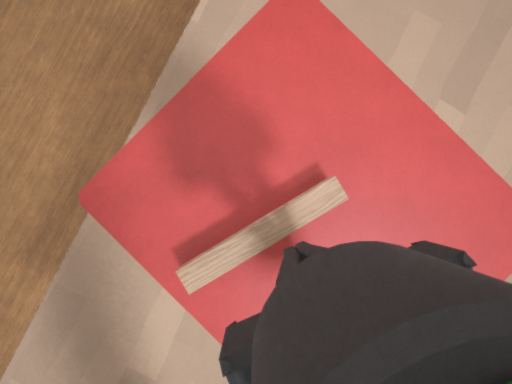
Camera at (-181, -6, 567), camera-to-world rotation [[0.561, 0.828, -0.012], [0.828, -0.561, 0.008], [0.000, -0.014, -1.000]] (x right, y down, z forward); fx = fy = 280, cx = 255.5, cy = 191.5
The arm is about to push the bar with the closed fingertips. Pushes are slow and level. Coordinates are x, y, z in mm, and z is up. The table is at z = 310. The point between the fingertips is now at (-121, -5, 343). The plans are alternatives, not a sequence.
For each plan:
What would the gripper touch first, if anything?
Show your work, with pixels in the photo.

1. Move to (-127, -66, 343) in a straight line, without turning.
Path of the gripper's tip: (299, 258) to (231, 294)
Height above the table: 33 mm to 33 mm
Nothing is in the way.
Answer: Nothing

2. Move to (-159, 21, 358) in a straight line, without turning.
Path of the gripper's tip: (299, 258) to (302, 200)
Height above the table: 33 mm to 48 mm
Nothing is in the way.
Answer: Nothing

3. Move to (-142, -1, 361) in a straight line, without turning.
Path of the gripper's tip: (299, 258) to (291, 236)
Height above the table: 33 mm to 51 mm
Nothing is in the way.
Answer: Nothing
